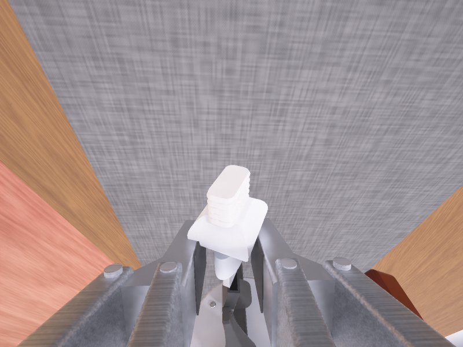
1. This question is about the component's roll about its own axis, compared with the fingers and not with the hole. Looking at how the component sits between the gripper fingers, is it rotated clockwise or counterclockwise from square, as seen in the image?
Clockwise
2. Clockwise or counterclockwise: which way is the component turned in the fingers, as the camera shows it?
clockwise
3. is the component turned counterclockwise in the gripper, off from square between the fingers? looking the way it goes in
no
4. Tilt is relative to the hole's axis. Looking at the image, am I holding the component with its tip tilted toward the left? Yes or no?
No
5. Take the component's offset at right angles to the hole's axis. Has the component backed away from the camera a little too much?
No
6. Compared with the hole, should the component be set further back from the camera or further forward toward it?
Further back
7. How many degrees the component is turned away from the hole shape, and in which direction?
24° clockwise
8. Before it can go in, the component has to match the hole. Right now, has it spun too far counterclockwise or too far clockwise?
clockwise
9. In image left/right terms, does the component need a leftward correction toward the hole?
No
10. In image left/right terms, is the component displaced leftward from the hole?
Yes
